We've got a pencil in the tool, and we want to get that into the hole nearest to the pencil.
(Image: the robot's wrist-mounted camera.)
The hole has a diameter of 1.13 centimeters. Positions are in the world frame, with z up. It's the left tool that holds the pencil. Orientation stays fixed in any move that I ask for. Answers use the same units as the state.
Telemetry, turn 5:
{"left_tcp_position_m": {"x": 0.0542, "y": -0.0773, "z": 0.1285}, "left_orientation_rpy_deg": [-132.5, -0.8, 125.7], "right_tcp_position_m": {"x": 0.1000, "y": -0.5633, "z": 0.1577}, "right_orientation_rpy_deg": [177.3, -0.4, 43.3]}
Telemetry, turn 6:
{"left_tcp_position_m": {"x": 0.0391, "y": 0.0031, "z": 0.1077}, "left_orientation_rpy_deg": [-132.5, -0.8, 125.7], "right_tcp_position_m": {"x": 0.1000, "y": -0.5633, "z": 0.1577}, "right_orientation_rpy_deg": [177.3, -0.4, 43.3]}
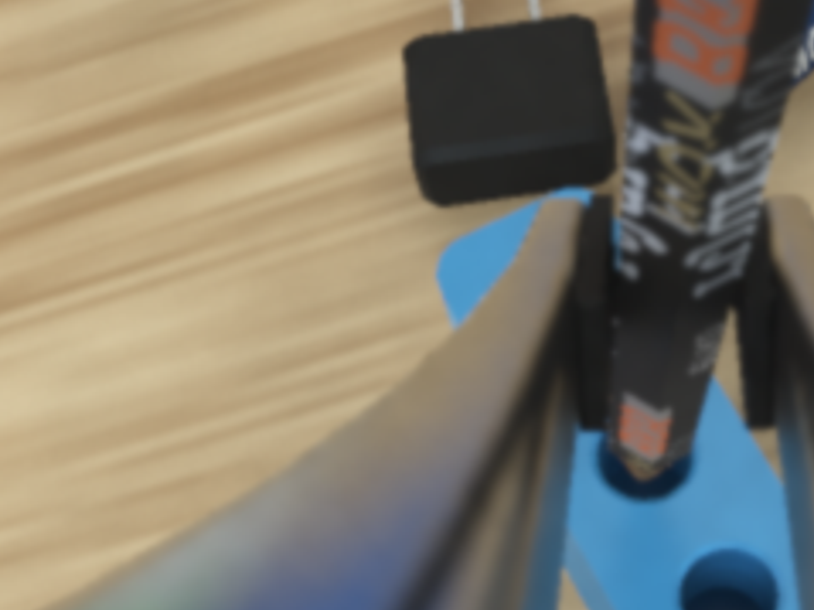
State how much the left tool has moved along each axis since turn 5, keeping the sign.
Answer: {"x": -0.0151, "y": 0.0804, "z": -0.0208}
